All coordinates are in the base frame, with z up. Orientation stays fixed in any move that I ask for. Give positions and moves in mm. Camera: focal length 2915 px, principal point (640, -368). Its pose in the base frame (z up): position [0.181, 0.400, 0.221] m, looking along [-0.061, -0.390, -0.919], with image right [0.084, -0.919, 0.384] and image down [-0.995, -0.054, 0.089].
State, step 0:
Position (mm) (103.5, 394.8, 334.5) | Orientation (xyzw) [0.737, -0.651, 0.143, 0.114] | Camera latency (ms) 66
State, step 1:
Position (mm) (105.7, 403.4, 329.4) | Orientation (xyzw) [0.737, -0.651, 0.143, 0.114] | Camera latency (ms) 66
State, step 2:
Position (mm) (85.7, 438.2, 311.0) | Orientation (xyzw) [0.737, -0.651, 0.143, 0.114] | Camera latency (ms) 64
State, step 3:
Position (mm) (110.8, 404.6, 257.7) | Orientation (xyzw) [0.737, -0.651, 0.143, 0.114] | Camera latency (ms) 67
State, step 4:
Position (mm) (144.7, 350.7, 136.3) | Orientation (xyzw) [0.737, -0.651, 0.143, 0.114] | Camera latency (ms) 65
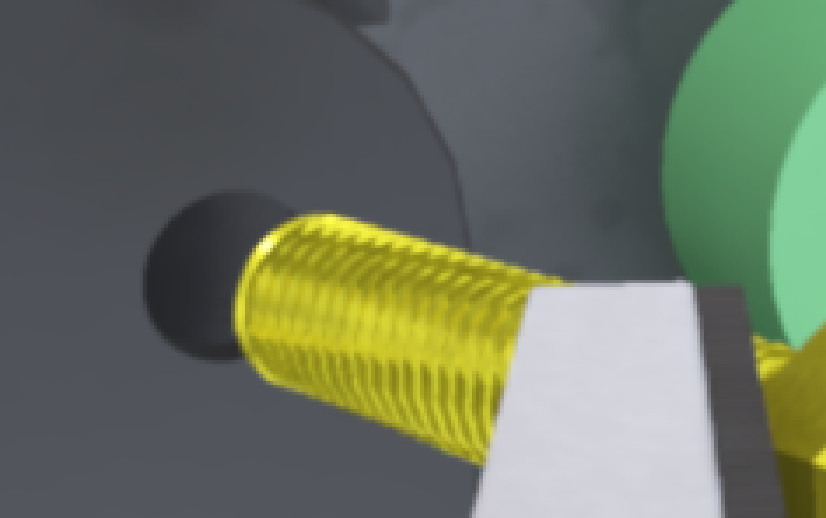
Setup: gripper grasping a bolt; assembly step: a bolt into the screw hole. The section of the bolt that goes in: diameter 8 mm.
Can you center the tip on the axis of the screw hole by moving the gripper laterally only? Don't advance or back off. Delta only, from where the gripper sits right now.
(-3.1, -0.2, 0.0)
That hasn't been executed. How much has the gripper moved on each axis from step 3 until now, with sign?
(33.9, -53.9, -121.4)
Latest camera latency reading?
65 ms
